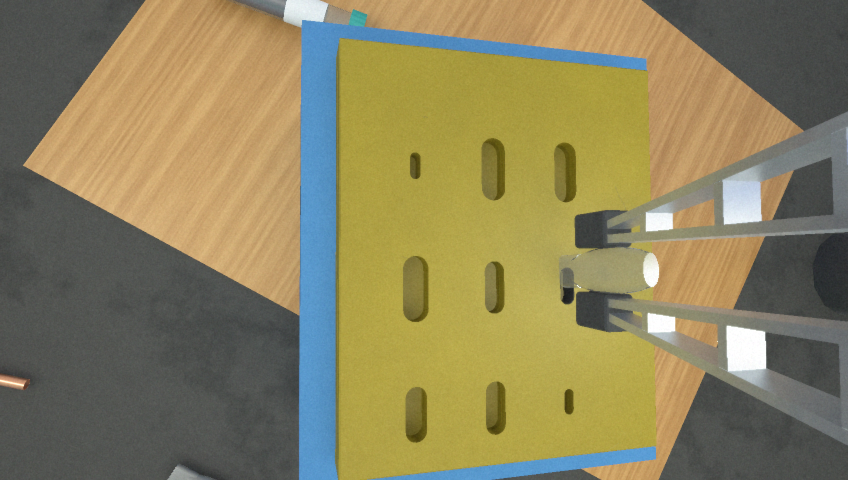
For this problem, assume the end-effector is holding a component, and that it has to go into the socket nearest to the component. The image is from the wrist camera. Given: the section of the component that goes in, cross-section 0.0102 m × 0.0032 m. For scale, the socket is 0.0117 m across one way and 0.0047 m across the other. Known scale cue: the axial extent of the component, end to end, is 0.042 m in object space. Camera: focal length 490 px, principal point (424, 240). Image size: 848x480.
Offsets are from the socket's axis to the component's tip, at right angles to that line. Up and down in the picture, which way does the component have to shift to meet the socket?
Down
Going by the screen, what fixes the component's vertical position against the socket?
Bring it lower
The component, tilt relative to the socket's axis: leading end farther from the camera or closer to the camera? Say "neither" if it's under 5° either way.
neither
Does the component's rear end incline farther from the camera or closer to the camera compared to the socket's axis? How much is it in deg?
Closer, 2°
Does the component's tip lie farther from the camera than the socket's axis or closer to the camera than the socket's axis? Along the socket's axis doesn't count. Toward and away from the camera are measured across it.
Closer
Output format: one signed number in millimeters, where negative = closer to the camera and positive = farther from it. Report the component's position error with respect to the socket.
-2.9
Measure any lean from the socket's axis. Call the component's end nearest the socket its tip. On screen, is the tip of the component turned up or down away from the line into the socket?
down
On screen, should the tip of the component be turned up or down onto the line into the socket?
up
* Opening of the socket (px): (567, 285)
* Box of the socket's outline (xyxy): [560, 268, 573, 303]
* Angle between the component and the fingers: 2°
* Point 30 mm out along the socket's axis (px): (626, 291)
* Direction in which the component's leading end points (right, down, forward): [-0.22, 0.07, 0.97]
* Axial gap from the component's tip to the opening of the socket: 2.1 mm
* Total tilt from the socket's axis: 2°
